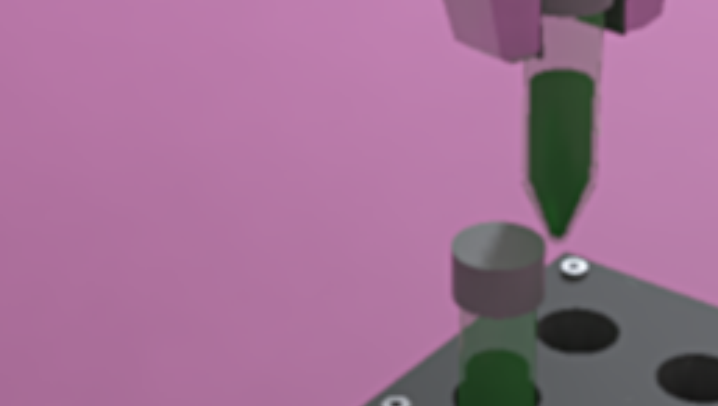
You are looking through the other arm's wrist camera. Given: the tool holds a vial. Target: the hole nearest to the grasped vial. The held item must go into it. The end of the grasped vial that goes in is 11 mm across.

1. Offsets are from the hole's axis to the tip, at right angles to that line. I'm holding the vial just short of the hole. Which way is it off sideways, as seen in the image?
Left.

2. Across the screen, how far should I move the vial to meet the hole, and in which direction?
3.5 mm to the right

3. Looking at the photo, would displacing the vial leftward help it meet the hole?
No

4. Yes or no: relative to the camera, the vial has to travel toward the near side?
No

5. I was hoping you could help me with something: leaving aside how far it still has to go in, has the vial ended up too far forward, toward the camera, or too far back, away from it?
forward

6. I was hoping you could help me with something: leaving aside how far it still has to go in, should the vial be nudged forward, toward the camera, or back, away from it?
back
